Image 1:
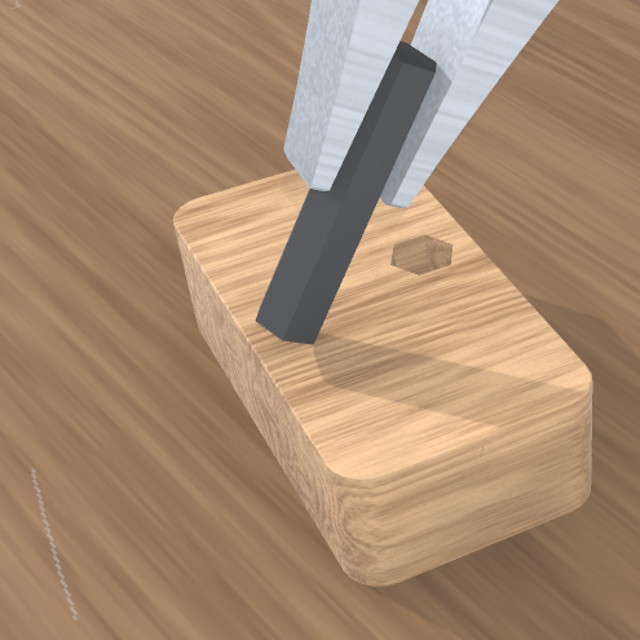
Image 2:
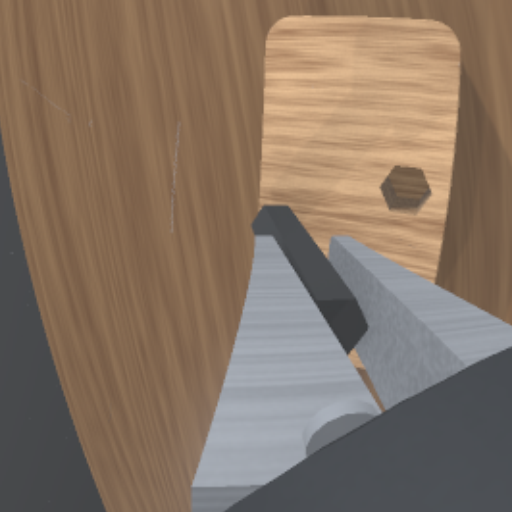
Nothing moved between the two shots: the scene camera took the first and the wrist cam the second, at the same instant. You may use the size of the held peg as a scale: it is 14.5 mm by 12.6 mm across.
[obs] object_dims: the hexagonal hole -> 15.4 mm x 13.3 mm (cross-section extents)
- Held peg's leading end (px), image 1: (286,325)
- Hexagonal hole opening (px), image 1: (422,254)
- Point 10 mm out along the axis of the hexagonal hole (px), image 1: (418,216)
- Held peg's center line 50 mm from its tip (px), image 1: (381,106)
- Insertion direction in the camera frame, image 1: [0.02, 0.72, 0.70]
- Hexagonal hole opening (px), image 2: (405,190)
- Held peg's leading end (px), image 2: (274,225)
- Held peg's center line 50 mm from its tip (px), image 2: (317,302)
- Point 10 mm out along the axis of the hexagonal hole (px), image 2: (403,197)
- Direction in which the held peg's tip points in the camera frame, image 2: [-0.03, -0.25, 0.97]
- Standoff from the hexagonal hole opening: 4.8 mm
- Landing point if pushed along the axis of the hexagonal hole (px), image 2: (279,221)
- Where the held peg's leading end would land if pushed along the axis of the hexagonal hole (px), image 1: (290,343)

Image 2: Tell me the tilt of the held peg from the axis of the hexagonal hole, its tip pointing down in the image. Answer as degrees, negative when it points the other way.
-2

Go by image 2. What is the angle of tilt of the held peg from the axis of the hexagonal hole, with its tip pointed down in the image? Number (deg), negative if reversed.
-2

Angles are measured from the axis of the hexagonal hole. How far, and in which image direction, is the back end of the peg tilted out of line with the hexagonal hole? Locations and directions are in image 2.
30° to the right

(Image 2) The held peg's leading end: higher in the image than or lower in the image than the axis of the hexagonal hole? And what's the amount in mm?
Lower, 13.6 mm

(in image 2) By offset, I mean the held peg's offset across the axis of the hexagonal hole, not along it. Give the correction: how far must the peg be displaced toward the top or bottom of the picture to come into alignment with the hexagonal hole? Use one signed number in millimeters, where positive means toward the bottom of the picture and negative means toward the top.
-13.6 mm

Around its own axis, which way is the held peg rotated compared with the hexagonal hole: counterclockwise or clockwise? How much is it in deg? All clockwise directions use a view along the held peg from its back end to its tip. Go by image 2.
0°
